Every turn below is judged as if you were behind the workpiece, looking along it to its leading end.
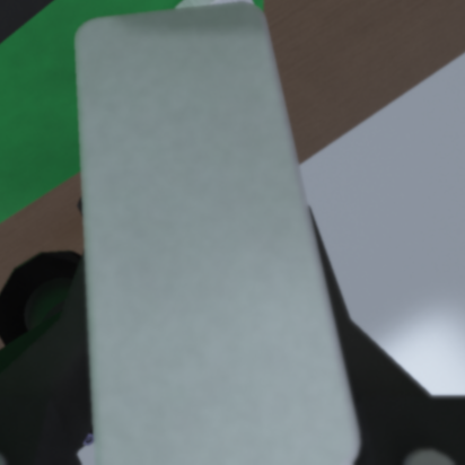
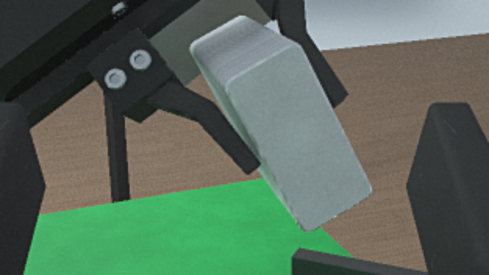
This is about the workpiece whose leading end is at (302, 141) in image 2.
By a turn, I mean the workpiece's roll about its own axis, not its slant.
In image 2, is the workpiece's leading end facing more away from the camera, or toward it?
toward
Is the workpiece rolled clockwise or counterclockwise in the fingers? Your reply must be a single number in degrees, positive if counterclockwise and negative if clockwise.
8
